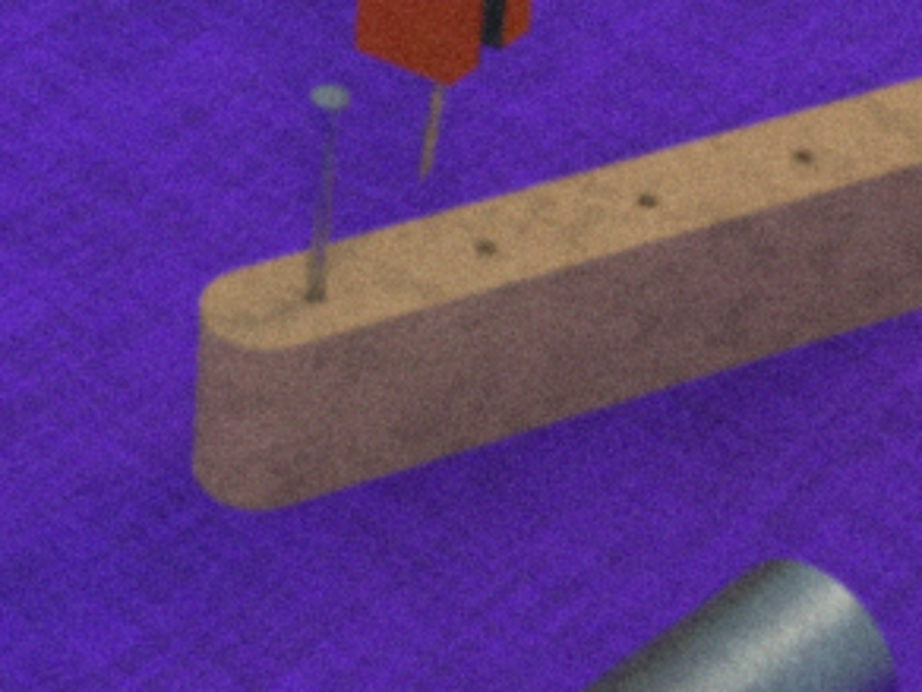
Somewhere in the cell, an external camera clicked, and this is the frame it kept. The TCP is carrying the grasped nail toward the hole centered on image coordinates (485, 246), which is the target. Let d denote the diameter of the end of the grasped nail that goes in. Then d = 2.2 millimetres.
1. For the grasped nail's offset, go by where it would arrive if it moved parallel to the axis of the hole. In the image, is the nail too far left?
Yes
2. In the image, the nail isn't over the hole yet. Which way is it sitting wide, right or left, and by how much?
Left, 9.4 mm
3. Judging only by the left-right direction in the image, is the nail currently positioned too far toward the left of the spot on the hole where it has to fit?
Yes
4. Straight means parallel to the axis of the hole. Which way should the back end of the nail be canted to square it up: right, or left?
It should be canted left.
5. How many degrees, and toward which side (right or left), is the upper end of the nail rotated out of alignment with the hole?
3.2° to the right
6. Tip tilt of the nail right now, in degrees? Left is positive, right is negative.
+3.2°
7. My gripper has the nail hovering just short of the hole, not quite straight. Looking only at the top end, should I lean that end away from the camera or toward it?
Away from the camera.
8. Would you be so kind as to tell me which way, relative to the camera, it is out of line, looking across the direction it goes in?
Away from the camera
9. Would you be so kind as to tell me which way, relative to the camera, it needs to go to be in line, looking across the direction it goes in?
Toward the camera
